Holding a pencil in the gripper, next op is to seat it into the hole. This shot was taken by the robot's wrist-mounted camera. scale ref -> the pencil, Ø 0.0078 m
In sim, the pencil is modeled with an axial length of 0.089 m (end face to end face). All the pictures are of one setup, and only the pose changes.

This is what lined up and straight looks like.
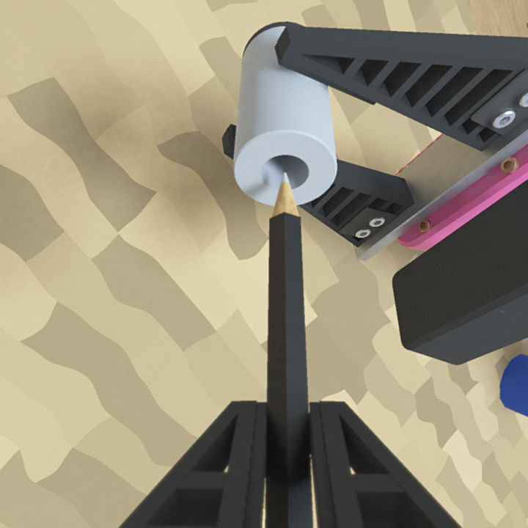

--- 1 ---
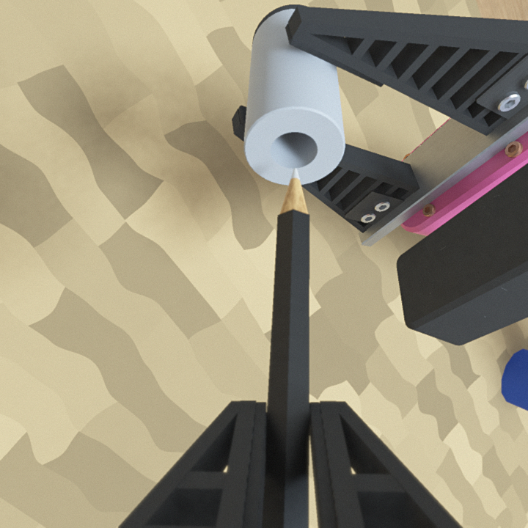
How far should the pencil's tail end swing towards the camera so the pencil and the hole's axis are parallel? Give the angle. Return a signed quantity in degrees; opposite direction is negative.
1

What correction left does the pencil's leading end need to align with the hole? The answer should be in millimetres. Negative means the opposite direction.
0

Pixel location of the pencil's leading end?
(295, 169)

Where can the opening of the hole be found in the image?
(293, 151)

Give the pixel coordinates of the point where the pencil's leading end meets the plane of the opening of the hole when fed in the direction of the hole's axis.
(294, 149)

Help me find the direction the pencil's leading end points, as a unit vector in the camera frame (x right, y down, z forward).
[0.06, -0.85, 0.52]

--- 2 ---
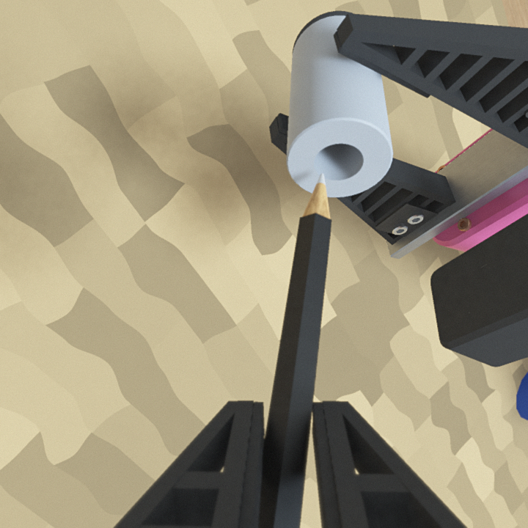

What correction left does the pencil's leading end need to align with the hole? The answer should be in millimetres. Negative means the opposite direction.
-4

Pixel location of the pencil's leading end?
(322, 174)

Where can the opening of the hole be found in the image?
(338, 162)

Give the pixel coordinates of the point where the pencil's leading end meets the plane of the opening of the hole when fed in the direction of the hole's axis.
(321, 166)

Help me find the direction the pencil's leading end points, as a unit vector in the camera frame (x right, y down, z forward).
[0.17, -0.83, 0.53]

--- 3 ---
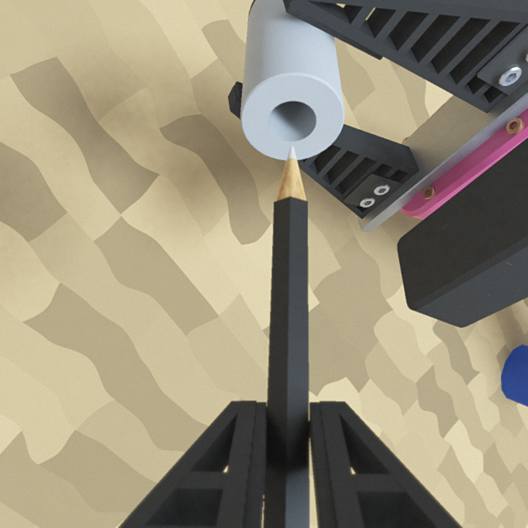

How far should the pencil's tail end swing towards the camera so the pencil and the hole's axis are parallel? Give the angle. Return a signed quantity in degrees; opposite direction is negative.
9

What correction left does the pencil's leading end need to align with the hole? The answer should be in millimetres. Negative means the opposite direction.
0

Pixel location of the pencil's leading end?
(291, 147)

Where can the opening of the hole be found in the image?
(292, 122)

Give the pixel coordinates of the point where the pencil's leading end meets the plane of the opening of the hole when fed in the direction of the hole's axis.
(290, 114)

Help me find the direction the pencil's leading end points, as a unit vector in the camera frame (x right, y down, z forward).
[0.04, -0.92, 0.40]

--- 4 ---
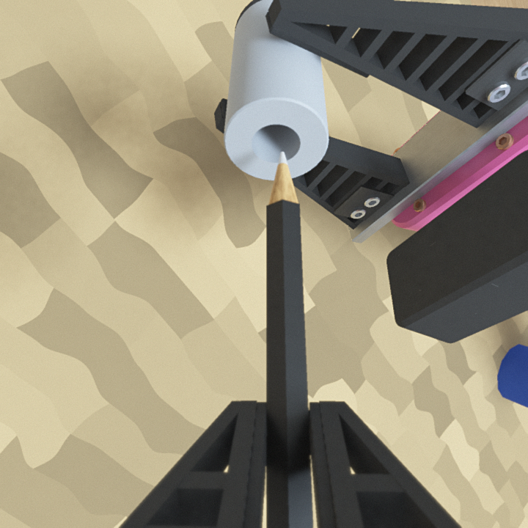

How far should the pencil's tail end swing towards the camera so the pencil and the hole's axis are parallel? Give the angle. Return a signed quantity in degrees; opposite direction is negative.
7

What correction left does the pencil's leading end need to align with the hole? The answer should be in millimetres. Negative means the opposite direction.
1

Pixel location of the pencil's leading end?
(282, 152)

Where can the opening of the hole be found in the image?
(275, 144)

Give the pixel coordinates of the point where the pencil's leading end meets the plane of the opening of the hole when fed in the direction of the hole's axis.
(282, 135)

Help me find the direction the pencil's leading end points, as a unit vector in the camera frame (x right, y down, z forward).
[0.00, -0.90, 0.43]

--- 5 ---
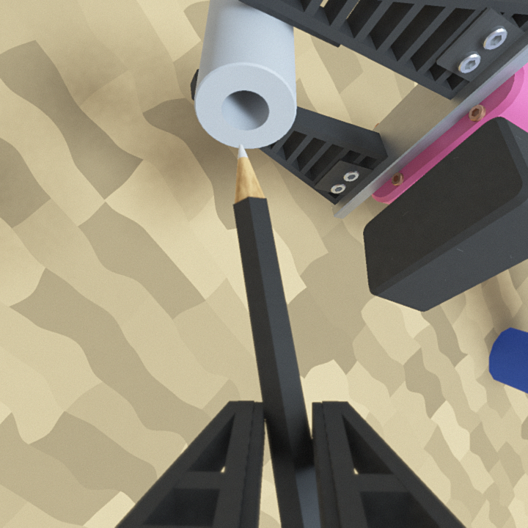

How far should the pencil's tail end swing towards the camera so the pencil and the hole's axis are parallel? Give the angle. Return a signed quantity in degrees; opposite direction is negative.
8

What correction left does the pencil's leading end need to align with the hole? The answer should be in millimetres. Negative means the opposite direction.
-1

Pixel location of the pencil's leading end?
(240, 145)

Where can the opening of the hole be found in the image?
(245, 111)

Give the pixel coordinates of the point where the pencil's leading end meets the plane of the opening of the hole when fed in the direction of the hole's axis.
(243, 98)

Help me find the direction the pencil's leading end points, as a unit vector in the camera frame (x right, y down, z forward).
[-0.16, -0.92, 0.37]
